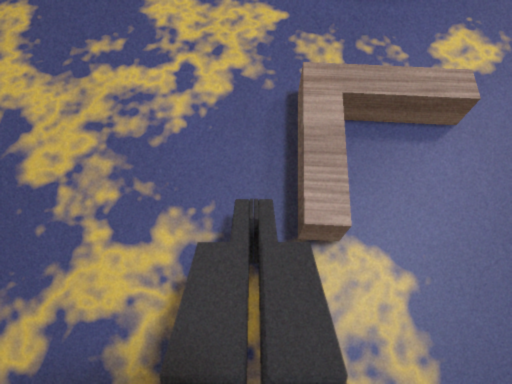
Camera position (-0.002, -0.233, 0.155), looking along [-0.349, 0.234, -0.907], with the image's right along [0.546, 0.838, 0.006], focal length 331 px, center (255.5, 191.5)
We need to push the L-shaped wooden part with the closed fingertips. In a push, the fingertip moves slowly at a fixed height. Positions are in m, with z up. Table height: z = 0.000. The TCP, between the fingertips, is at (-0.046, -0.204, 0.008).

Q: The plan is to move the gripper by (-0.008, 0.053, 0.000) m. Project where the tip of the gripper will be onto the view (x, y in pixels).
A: (330, 155)

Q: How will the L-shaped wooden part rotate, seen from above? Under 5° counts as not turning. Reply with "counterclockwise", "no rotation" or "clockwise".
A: counterclockwise
